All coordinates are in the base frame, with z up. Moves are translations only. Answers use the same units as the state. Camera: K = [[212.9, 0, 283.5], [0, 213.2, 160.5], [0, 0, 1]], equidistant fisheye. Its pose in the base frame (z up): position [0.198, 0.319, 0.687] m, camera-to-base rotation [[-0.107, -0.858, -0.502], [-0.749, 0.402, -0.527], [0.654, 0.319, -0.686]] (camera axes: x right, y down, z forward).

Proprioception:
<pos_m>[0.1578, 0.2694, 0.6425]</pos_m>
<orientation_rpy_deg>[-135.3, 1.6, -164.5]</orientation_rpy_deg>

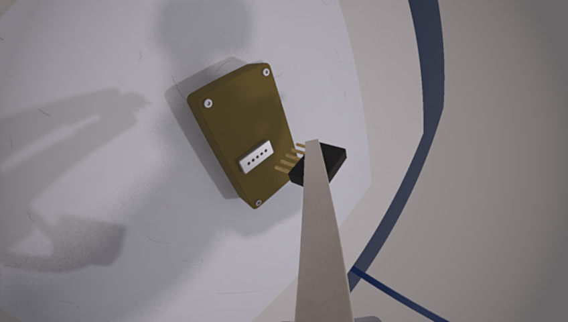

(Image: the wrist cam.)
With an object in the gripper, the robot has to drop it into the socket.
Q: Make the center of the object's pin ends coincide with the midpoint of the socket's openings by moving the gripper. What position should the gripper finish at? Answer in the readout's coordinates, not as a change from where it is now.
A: [0.1360, 0.2574, 0.5982]

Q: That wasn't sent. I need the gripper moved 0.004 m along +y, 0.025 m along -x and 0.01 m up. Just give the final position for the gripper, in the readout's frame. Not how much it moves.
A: [0.1328, 0.2734, 0.6525]
